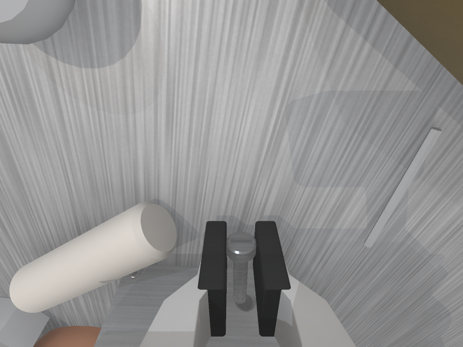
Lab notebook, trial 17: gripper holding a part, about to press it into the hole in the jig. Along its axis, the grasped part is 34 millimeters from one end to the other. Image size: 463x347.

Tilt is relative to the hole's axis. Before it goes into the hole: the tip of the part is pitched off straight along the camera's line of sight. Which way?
Toward the lens
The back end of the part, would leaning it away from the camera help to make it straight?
No
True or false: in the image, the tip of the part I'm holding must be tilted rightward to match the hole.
False
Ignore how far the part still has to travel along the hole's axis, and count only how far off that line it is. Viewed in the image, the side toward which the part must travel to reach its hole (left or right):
Right
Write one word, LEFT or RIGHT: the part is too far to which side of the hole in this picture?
LEFT
